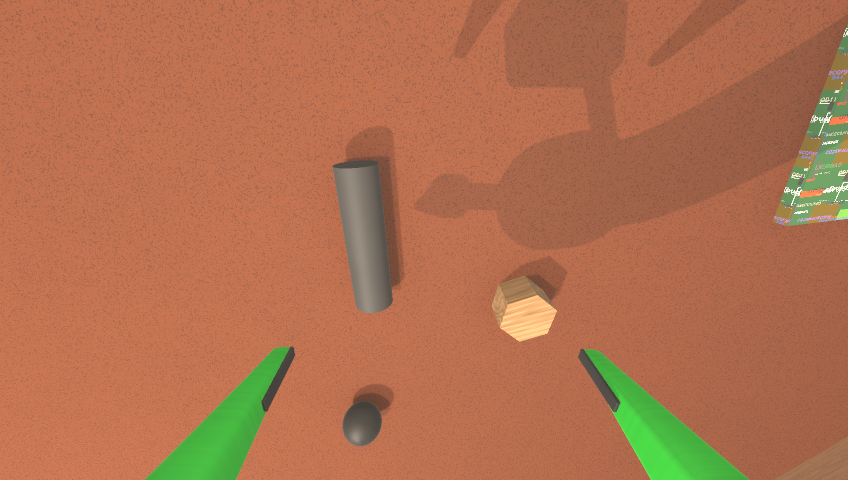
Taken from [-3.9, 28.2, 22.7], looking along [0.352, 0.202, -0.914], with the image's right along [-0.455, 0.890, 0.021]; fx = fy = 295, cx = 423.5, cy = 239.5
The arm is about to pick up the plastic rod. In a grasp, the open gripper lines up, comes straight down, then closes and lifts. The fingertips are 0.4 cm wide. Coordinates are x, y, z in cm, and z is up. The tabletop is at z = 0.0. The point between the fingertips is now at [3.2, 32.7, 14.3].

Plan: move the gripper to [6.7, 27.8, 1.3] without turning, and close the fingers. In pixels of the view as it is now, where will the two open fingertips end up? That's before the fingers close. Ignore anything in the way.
[282, 235] and [419, 238]

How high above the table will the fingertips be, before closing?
1.3 cm

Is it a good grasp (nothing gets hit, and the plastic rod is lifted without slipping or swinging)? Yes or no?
Yes
